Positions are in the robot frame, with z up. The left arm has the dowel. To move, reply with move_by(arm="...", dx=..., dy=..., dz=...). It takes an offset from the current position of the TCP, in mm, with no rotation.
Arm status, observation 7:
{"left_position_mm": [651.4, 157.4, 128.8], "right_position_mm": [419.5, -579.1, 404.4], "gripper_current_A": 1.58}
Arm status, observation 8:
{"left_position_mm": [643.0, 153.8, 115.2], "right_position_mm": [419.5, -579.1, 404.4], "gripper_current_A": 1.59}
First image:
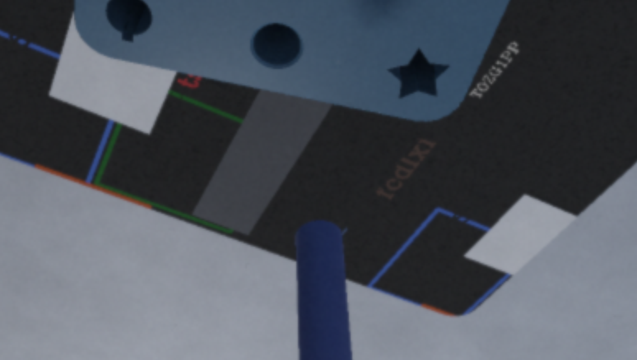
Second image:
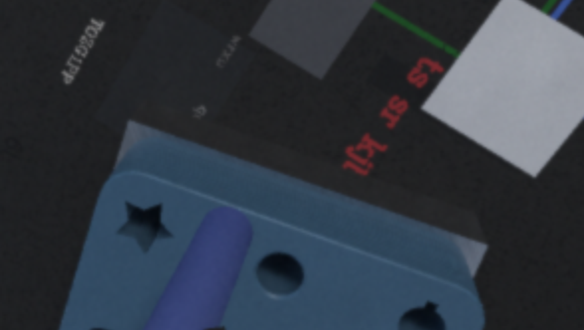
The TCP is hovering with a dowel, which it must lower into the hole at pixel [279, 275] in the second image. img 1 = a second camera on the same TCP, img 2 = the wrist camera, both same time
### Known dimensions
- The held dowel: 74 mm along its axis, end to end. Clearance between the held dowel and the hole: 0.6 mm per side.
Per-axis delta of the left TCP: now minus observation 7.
[-8.4, -3.6, -13.6]

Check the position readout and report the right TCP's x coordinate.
419.5 mm

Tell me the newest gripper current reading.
1.59 A
